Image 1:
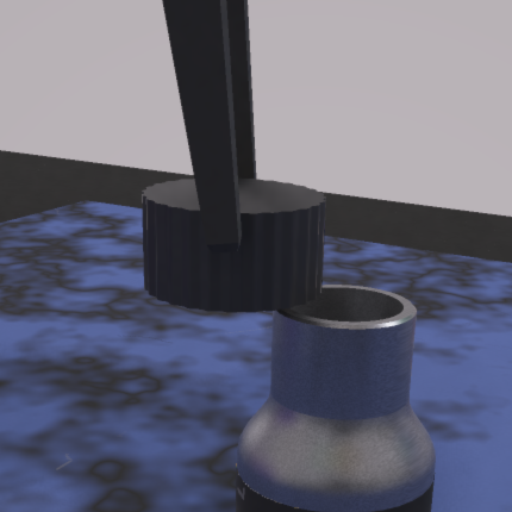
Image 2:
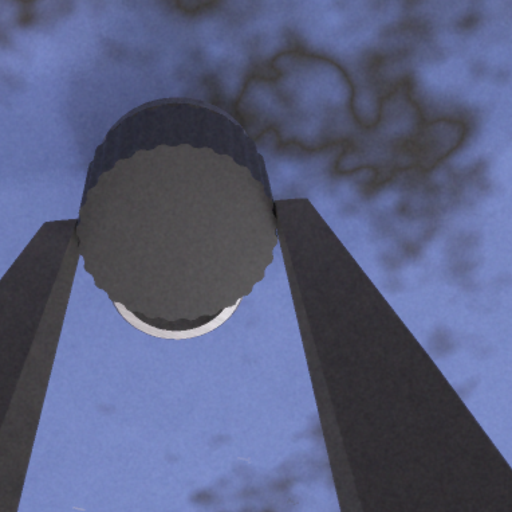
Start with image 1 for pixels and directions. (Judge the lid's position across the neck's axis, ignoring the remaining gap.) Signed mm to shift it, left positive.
-21 mm
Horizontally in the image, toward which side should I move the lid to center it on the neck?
The right.
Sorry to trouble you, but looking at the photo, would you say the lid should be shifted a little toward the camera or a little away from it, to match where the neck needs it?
toward
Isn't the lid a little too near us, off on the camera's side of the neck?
No
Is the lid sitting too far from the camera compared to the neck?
Yes
